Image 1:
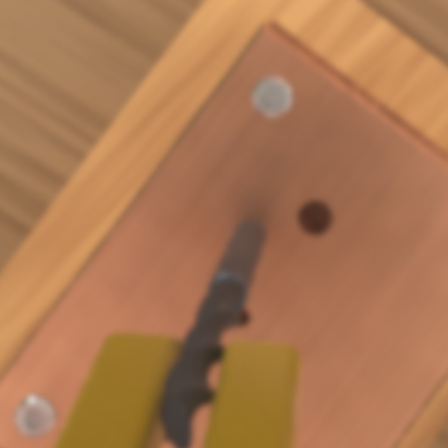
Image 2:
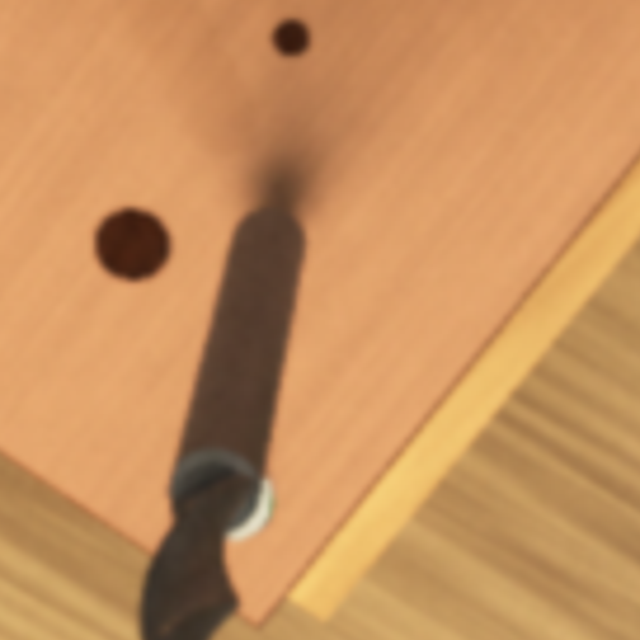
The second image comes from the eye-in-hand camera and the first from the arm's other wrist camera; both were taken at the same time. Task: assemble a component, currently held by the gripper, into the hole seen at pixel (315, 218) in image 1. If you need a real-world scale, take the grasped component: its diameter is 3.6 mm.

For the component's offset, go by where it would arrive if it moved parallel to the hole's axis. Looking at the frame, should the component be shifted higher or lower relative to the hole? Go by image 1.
Higher

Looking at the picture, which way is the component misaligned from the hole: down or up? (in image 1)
Down

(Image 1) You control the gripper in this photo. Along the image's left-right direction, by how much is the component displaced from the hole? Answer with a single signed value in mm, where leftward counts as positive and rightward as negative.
+7 mm
